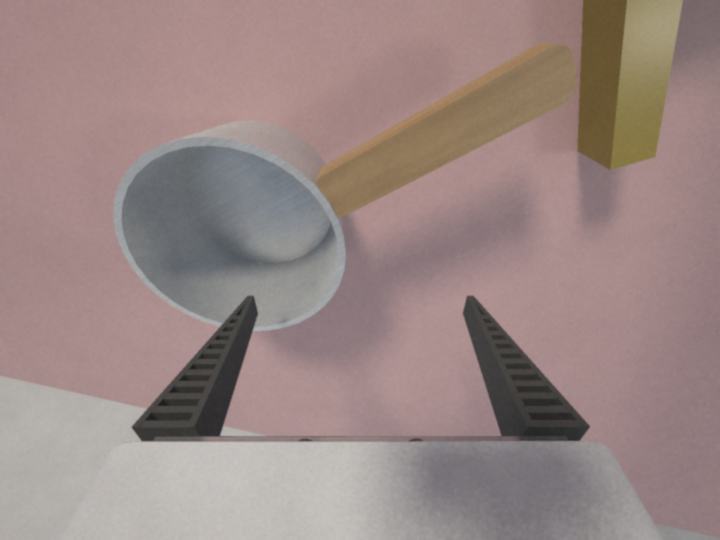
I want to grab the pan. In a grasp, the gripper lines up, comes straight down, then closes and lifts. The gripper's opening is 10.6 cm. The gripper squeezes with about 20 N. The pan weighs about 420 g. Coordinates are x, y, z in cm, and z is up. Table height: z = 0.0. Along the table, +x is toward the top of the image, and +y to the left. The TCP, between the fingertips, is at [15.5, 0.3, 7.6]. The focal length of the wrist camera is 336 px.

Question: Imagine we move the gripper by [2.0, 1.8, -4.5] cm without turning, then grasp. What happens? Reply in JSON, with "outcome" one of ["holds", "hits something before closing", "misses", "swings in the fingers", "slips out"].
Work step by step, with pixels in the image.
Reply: Open fingertips: [239, 227] and [421, 227]
Their height above the table: 3.1 cm
Way in: clear.
The fingers overlap it by 3.1 cm from their tips.
Width at the pads: 0.6 cm
Once gripped, the pads press on it head-on.
Weight: about 420 g
Center of mass: [263, 213], 4.6 cm horizontally from the middle of where it's gripped
The pads can hold that.
Answer: {"outcome": "holds"}
